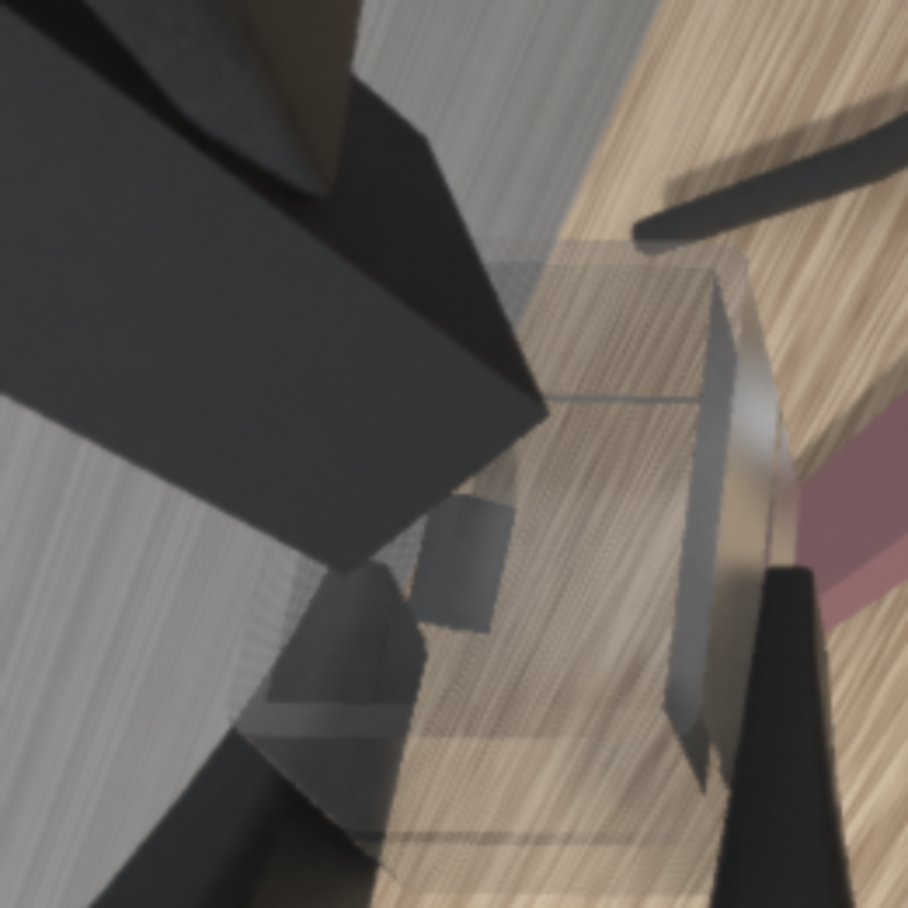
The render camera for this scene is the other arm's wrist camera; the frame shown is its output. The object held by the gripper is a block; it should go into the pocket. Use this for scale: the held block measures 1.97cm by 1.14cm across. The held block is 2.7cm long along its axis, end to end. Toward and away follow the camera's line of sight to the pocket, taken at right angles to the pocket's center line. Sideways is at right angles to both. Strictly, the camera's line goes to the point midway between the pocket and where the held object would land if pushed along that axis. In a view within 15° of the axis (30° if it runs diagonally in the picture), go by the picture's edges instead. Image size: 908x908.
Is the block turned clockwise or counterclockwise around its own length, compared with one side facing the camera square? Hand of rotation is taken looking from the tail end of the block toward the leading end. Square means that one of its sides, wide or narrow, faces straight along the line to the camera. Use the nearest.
clockwise
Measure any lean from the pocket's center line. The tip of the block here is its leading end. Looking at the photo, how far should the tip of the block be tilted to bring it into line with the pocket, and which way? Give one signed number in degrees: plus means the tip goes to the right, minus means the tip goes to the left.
-23°
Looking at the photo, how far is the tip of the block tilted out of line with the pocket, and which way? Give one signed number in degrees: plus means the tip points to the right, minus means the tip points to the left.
23°
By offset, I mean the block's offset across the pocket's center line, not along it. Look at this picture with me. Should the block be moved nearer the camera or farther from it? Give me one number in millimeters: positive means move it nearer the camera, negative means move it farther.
-2.2 mm
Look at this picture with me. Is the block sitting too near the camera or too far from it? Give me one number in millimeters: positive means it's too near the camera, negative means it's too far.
+2.2 mm
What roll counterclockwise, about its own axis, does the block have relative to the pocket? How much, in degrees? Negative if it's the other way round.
28
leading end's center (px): [397, 351]
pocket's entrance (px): [506, 469]
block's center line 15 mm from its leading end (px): [87, 132]
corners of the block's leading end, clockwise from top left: [267, 292], [429, 158], [545, 419], [360, 565]
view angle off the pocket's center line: 38°
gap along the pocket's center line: 13.4 mm
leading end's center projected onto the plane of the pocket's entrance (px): [488, 515]
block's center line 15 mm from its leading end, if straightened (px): [250, 88]
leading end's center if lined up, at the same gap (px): [419, 301]
